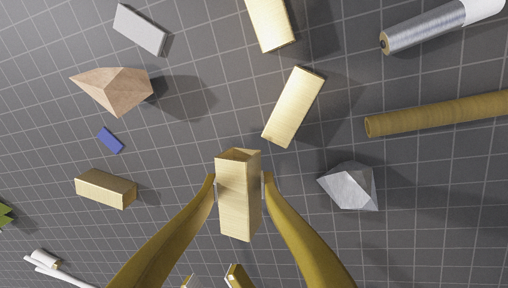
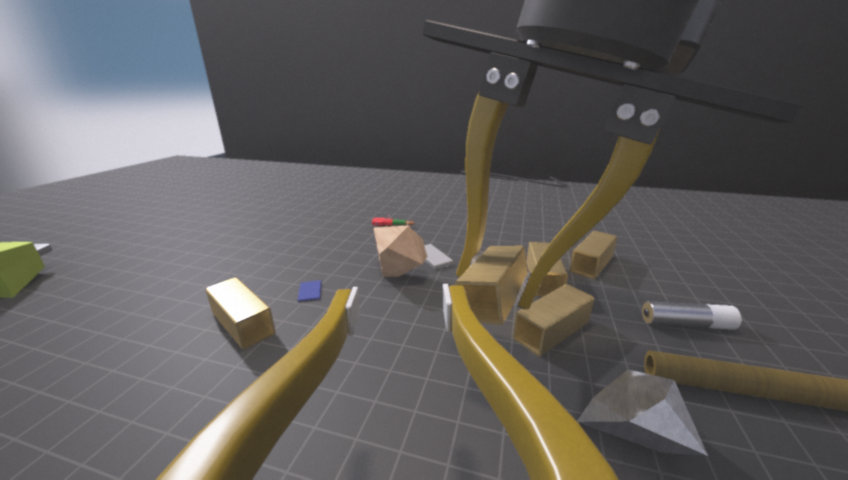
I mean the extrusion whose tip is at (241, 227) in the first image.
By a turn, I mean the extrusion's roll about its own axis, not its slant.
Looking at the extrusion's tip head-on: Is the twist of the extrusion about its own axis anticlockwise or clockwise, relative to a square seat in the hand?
anticlockwise
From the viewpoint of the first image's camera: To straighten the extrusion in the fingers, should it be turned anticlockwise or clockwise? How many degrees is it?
anticlockwise, 26°
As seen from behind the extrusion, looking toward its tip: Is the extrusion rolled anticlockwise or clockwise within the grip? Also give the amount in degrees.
clockwise, 26°
